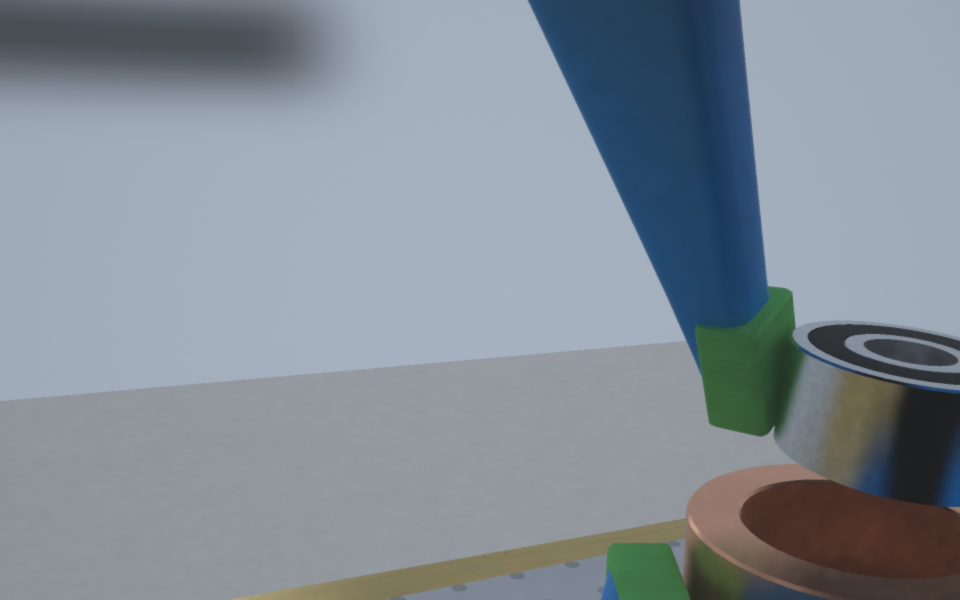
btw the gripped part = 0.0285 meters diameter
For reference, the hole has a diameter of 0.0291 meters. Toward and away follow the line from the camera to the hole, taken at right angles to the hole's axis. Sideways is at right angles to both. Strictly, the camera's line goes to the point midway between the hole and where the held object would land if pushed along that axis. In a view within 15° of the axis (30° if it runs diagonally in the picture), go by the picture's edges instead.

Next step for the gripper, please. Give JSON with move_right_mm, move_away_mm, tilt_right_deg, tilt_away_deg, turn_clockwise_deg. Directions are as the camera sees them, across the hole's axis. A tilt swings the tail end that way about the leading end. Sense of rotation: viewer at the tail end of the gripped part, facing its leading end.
{"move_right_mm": -2.8, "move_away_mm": -2.9, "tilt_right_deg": -5, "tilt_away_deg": 2, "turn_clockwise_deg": 0}
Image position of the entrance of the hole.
[858, 523]
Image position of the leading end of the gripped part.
[889, 454]
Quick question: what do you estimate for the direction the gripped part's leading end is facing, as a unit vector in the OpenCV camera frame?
[-0.07, 0.96, 0.26]
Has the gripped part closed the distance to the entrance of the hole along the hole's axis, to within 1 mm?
no
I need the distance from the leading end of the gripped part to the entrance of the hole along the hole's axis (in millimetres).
9 mm
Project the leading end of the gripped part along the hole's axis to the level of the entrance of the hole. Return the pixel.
[883, 518]
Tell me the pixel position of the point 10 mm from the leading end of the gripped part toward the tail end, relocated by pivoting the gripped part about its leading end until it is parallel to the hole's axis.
[896, 378]
